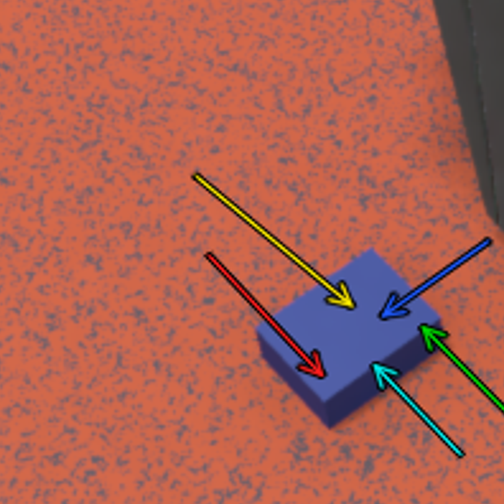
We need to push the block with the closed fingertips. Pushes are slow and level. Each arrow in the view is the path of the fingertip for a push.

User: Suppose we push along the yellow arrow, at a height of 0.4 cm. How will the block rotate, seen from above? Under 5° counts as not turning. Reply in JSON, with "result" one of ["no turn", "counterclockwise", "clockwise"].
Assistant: {"result": "clockwise"}
